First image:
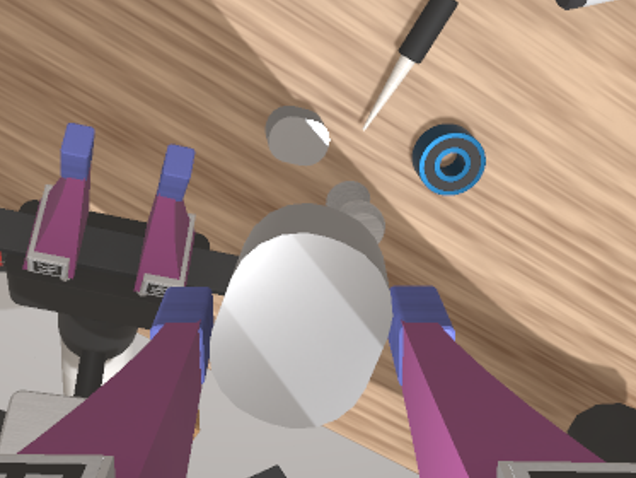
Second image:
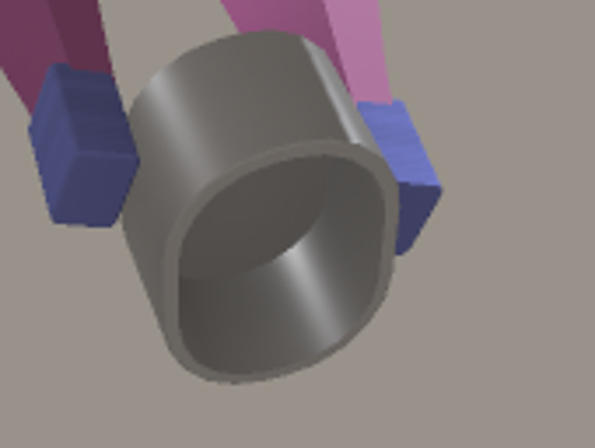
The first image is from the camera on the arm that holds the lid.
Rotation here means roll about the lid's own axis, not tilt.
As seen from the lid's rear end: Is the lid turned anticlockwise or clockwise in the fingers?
clockwise

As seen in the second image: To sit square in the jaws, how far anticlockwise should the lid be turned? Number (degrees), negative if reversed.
-21

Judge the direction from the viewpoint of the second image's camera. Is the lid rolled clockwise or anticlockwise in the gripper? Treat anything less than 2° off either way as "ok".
anticlockwise

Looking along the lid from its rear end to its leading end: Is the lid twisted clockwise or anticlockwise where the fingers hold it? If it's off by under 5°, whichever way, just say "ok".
clockwise
